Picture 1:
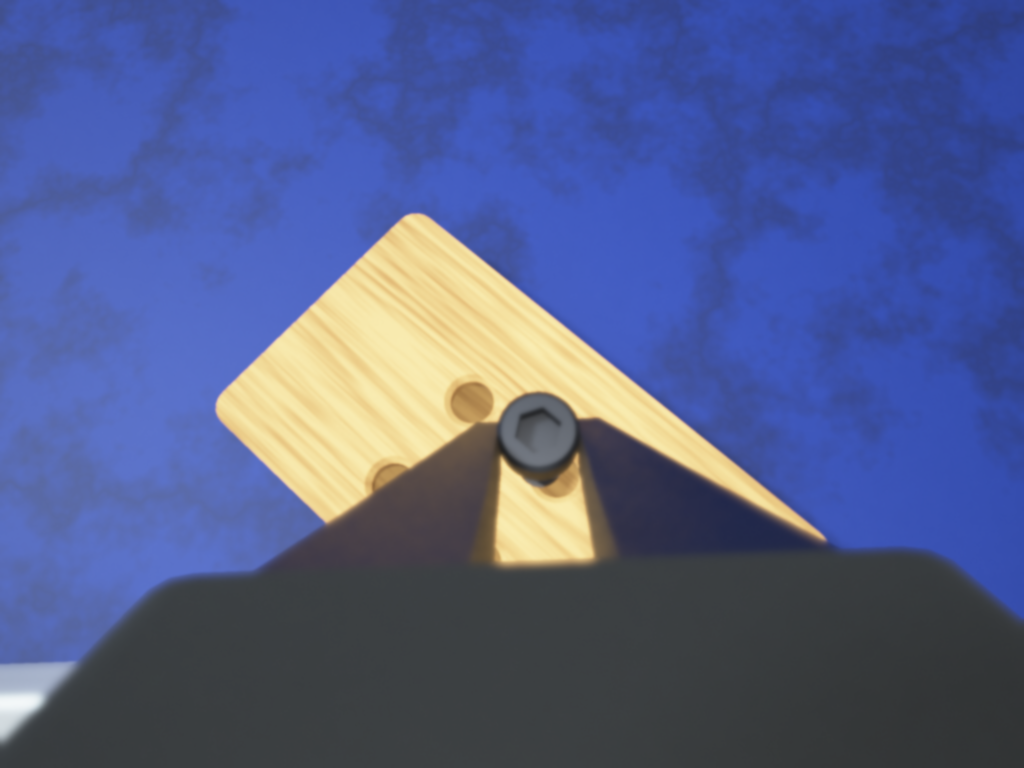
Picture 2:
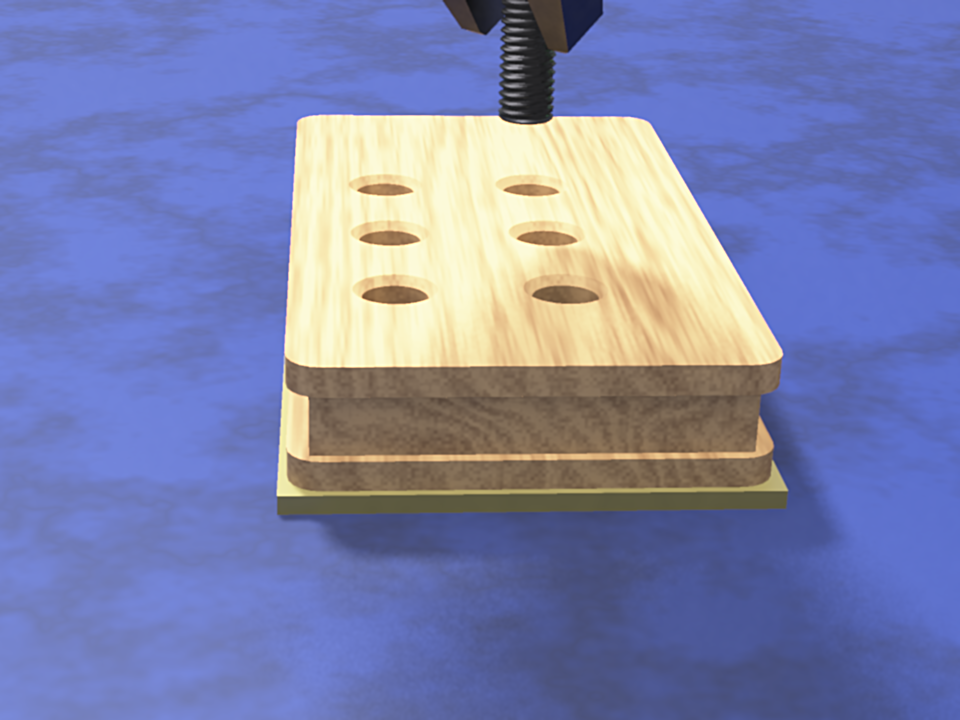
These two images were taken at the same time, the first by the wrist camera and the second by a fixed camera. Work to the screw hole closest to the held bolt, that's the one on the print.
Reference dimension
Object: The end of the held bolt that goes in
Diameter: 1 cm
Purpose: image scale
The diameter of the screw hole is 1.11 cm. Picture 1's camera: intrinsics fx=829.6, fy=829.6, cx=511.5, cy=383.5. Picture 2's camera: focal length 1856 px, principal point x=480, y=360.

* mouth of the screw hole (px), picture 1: x=556, y=474
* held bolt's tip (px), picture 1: x=539, y=466
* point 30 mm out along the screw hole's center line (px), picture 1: x=558, y=444
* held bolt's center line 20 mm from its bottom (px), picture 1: x=538, y=444
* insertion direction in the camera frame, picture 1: [0.04, 0.31, 0.95]
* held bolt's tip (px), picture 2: x=525, y=118
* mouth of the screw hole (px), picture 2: x=547, y=232
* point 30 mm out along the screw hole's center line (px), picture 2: x=554, y=68
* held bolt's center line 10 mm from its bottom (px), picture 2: x=527, y=62
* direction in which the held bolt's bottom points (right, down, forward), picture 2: [-0.03, 0.92, 0.39]
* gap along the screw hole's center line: 21 mm
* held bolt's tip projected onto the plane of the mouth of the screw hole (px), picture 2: x=521, y=230
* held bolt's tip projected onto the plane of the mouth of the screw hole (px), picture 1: x=540, y=484

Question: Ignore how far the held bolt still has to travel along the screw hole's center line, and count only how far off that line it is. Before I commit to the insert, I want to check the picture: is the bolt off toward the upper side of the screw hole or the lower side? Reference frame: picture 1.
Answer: It's off toward the lower side in the picture.

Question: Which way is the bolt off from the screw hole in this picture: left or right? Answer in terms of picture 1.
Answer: left
